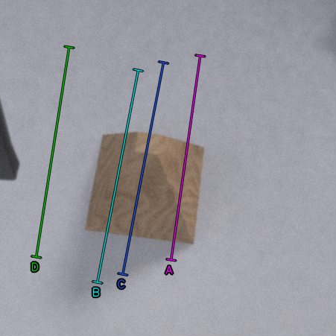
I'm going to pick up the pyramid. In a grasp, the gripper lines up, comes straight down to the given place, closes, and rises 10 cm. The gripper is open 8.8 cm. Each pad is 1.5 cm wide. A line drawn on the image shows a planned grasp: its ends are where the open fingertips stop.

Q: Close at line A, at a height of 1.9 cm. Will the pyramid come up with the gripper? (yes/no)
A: yes
